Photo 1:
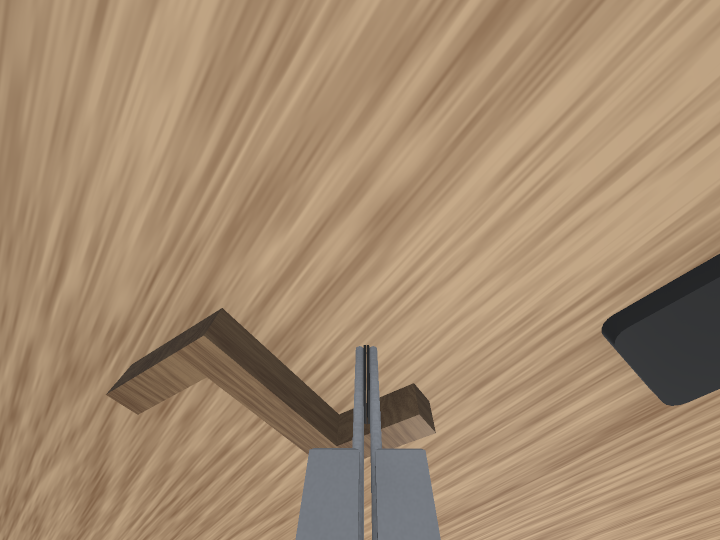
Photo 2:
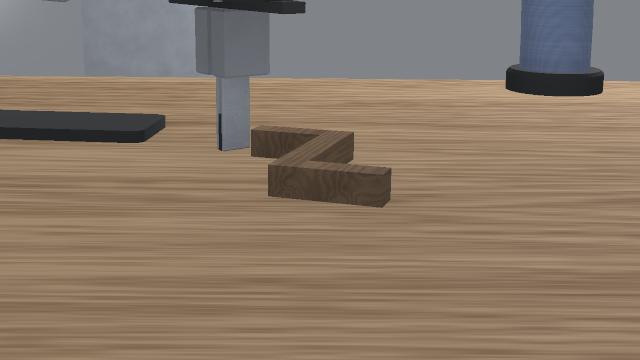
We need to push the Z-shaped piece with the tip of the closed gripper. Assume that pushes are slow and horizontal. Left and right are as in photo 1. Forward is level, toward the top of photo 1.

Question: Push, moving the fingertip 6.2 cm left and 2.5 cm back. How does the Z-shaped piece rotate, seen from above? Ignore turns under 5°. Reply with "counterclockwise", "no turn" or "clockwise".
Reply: counterclockwise

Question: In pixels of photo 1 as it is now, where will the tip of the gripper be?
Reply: (230, 400)

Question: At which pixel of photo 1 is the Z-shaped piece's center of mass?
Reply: (281, 398)

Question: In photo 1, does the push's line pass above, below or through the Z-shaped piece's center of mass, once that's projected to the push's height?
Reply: Above it

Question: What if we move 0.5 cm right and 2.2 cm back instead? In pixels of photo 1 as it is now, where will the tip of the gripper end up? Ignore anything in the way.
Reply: (377, 396)
